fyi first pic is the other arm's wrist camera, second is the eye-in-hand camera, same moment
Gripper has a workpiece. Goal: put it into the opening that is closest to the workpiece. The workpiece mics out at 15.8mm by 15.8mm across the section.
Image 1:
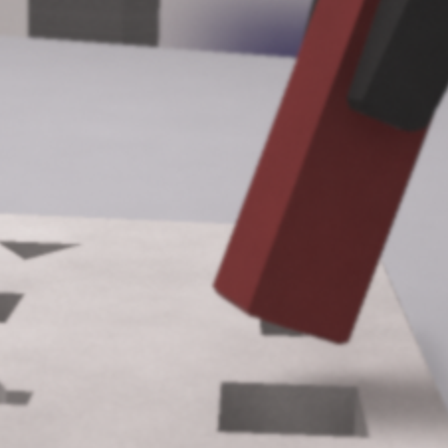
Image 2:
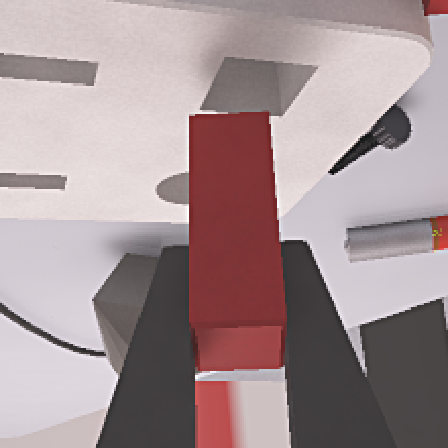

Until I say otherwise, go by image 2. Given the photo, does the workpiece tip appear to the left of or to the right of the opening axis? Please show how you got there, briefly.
Tip at [230, 140], opening at [256, 89]
Gap along the axis ≈ 10.9 mm
Pushed straight in, it lands at [225, 93]
Its miss has a component of 31.0 px to the left
Scale that way ≈ 4.75 px/mm
Offset = 31.0 / 4.75 = 6.5 mm
Answer: Left

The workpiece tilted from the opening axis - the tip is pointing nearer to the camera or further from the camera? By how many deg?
Further, 20°

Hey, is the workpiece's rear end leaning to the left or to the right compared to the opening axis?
Left

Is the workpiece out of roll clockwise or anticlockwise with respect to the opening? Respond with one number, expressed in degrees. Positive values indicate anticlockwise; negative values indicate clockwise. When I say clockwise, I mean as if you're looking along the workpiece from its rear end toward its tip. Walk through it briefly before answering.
Across its tip, its midline runs from [196, 142] to [264, 138]
Matched to the opening, that would run from [197, 133] to [262, 147]
So it's rolled about 18° anticlockwise
Answer: +18
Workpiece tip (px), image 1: [276, 319]
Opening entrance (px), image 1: [291, 408]
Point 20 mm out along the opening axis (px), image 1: [299, 267]
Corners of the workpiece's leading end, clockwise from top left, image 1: [216, 294], [301, 322], [339, 345], [249, 316]
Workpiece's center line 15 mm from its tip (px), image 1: [313, 219]
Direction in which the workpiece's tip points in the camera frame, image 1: [-0.35, 0.94, 0.03]
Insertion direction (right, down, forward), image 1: [-0.05, 0.98, 0.21]
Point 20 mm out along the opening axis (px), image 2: [266, 177]
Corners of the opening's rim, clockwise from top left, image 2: [225, 56], [319, 66], [282, 116], [198, 110]
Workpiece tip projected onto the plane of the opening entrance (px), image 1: [272, 392]
